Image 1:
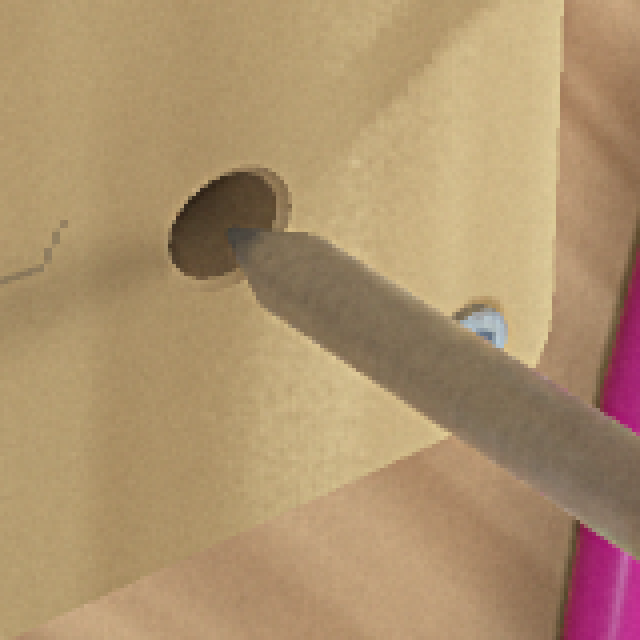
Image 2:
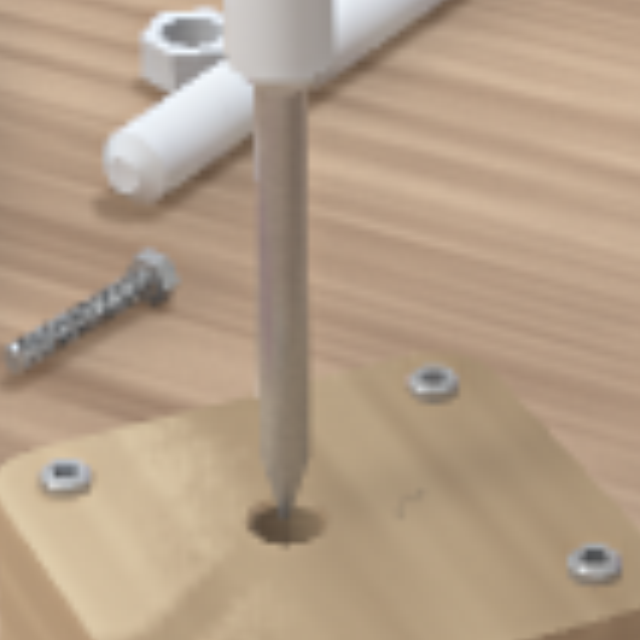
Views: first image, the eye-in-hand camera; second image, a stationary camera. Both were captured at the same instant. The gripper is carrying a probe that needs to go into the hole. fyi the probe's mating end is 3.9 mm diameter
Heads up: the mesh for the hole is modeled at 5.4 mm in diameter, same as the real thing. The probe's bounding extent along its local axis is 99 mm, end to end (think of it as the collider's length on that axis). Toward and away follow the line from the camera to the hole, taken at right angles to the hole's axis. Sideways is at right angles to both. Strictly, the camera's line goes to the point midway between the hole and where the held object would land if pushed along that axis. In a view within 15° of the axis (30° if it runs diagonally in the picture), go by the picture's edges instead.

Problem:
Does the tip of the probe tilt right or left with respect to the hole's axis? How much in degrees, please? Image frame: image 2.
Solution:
0 degrees

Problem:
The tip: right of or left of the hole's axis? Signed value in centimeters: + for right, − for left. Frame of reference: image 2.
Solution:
-0.01
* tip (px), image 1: [231, 232]
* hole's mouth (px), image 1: [228, 228]
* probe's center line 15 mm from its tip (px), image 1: [399, 341]
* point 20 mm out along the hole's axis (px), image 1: [461, 377]
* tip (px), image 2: [285, 518]
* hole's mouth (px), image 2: [287, 520]
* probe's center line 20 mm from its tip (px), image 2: [283, 288]
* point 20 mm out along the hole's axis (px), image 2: [282, 291]
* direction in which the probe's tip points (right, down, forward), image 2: [0.02, 0.91, 0.41]
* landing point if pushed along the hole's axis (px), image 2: [285, 519]
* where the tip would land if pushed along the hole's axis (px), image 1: [229, 231]
